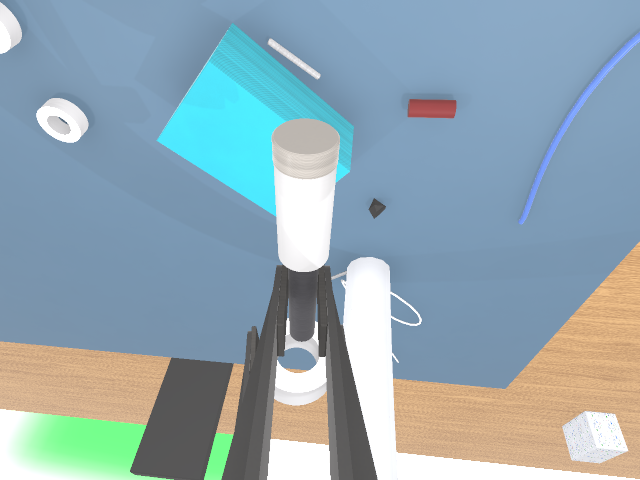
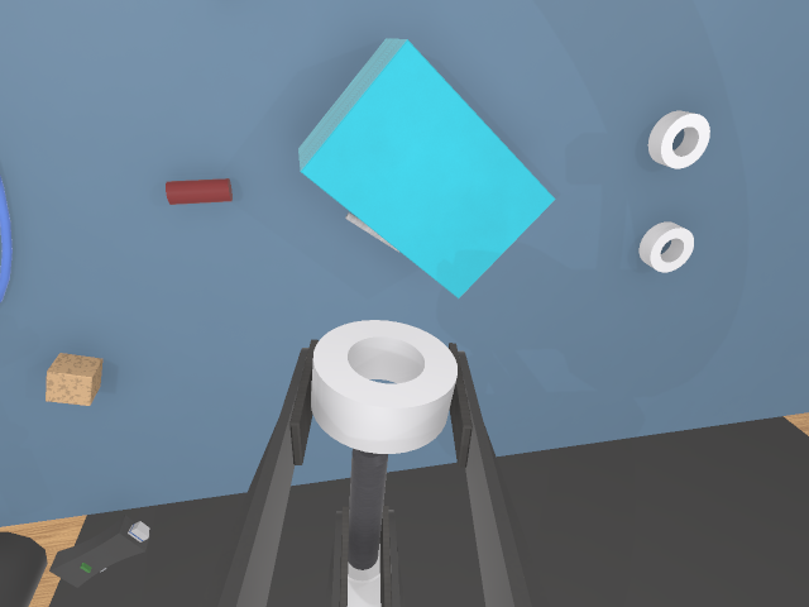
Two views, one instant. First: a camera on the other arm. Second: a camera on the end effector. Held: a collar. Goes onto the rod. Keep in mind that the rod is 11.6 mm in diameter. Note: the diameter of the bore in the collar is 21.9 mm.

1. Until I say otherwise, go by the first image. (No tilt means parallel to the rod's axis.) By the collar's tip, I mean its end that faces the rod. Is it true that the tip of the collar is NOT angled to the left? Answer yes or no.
yes
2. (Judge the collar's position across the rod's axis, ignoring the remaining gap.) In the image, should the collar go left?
No
